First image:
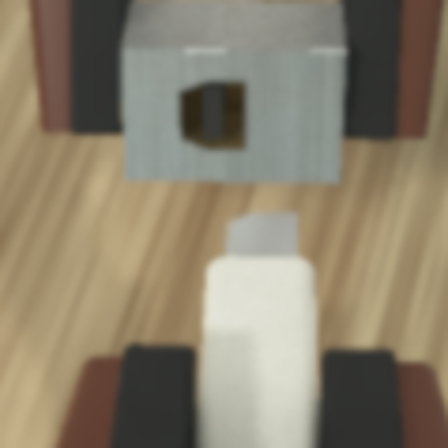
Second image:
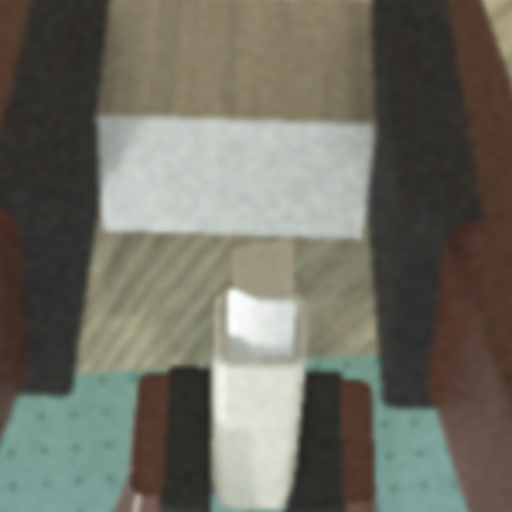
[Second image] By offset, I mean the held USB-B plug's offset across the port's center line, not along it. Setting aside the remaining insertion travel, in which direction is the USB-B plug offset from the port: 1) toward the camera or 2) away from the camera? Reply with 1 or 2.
2
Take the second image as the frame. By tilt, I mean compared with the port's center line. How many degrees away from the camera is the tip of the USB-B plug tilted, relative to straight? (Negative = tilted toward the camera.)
-2.8°
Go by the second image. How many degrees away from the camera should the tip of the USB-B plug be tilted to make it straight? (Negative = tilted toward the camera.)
2.8°
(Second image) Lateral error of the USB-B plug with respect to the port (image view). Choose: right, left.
Right
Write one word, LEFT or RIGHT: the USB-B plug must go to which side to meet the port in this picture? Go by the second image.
LEFT
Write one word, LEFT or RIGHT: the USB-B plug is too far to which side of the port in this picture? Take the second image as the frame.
RIGHT
